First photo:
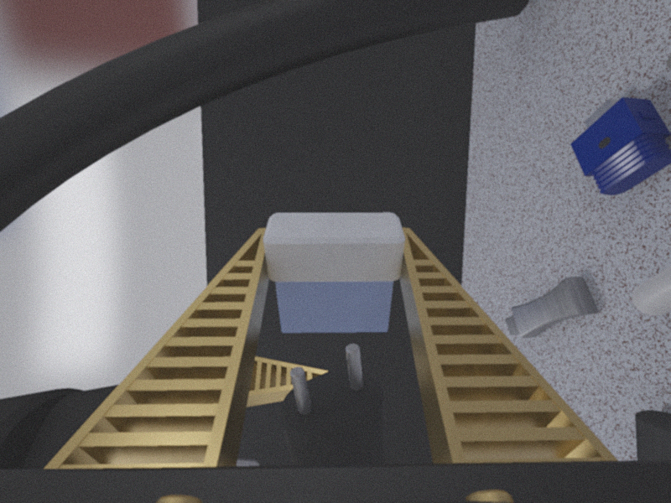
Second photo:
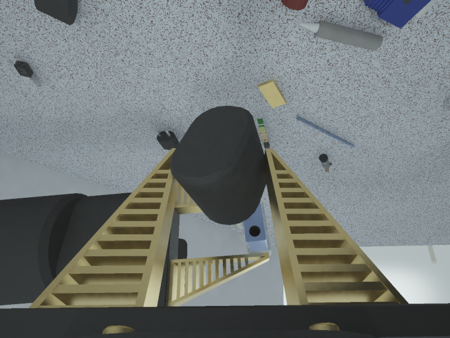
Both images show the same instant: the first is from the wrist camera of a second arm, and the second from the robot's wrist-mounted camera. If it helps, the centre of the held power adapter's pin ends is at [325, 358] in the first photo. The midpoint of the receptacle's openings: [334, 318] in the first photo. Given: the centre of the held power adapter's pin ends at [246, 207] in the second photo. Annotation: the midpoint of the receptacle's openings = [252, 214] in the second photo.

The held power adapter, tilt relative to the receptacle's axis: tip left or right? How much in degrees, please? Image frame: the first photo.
Left, 6°
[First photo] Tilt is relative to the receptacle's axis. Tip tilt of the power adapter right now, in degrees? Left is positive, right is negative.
+6°
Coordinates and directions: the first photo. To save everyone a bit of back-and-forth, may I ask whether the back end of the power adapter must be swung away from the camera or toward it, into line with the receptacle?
Away
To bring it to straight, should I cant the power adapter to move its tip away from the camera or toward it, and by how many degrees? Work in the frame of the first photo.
Tip toward the camera, 7°
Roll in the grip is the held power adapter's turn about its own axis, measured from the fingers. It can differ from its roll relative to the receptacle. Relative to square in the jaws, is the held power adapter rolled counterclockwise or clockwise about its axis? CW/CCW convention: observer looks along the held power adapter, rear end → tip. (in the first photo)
Clockwise
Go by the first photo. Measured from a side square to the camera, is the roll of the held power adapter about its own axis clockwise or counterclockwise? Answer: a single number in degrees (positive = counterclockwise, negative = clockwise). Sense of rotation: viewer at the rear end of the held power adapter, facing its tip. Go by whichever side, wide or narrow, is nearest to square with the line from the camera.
-17
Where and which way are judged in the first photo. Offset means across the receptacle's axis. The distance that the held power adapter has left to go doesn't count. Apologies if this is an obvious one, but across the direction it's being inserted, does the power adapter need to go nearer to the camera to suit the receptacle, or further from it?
further
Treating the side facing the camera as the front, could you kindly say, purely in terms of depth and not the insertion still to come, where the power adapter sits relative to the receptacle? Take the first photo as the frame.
In front of it
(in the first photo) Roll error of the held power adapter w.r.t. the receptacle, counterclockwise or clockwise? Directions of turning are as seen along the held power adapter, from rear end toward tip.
Clockwise
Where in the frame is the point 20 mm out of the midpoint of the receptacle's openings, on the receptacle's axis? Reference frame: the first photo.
[334, 362]
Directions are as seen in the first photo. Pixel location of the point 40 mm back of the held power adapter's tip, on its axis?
[338, 439]
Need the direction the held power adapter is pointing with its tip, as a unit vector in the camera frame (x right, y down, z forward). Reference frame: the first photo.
[-0.10, -0.88, -0.47]
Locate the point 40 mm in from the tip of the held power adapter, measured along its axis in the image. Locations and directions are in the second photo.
[219, 155]
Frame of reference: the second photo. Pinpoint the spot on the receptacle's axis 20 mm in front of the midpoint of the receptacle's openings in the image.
[248, 198]
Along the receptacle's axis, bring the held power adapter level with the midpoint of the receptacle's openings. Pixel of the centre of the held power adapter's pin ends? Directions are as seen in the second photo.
[250, 219]
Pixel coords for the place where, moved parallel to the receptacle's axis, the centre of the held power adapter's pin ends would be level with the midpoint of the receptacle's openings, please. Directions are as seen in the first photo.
[324, 322]
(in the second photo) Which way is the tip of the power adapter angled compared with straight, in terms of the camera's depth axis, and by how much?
Toward the camera, 7°
